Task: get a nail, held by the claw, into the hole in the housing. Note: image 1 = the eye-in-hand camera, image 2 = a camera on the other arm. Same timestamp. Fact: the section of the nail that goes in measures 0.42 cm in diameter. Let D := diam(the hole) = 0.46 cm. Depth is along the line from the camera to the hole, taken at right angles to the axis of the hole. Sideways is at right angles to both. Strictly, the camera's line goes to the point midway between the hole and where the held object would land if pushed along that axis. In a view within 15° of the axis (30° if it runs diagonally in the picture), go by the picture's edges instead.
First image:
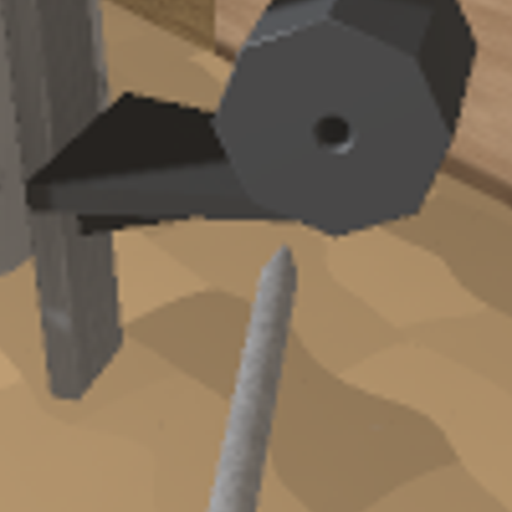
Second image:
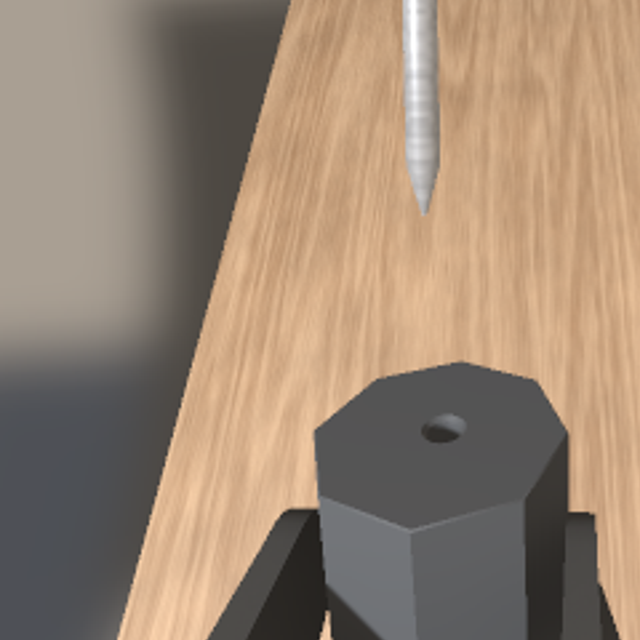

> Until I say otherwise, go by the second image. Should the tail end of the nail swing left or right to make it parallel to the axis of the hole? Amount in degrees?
Left, 1.8°
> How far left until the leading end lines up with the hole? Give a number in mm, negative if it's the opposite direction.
-1
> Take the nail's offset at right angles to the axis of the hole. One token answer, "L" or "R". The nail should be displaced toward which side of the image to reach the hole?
R
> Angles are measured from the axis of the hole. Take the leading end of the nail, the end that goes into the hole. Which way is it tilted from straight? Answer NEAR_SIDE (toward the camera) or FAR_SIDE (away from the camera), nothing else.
NEAR_SIDE
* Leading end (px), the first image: [285, 245]
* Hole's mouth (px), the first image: [334, 134]
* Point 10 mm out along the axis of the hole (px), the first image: [318, 170]
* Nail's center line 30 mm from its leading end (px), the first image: [251, 414]
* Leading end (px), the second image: [424, 214]
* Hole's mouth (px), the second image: [443, 428]
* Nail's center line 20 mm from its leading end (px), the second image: [420, 53]
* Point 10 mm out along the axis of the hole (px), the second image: [440, 360]
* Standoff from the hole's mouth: 30 mm
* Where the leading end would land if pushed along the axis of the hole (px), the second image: [436, 426]
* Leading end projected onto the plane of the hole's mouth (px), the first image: [336, 127]
